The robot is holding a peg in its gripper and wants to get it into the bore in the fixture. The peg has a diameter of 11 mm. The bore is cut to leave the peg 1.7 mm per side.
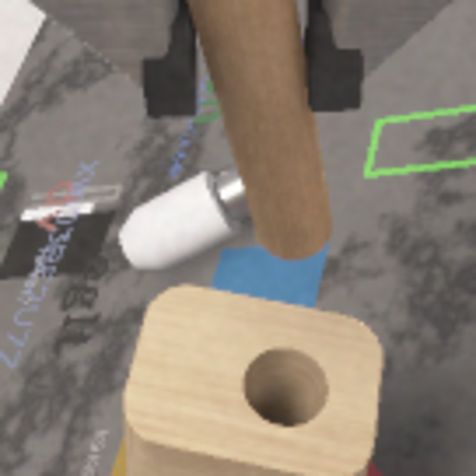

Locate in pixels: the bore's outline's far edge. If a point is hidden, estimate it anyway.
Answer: (291, 348)

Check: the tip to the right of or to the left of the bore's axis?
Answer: Left

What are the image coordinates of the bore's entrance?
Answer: (285, 386)

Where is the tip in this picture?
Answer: (293, 224)

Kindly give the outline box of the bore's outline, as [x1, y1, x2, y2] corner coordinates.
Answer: [243, 347, 328, 426]

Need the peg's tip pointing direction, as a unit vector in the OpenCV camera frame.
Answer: [0.18, 0.54, 0.82]

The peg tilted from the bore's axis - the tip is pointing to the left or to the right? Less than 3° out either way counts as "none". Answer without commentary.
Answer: Right

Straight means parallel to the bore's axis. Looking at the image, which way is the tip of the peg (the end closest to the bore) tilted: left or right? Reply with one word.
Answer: right

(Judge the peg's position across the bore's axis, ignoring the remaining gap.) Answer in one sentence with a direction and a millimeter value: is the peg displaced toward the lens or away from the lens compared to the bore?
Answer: It is displaced 2.6 mm away from the lens.

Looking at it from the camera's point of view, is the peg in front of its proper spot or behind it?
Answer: behind

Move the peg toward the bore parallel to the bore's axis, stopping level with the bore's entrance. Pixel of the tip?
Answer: (271, 368)

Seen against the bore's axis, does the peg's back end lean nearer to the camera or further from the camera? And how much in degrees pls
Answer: Nearer, 11°

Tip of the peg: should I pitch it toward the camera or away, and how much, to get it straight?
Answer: Toward, 11°

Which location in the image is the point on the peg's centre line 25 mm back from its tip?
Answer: (273, 136)

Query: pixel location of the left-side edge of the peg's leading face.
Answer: (256, 220)

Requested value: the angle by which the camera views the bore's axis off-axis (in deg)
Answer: 28°
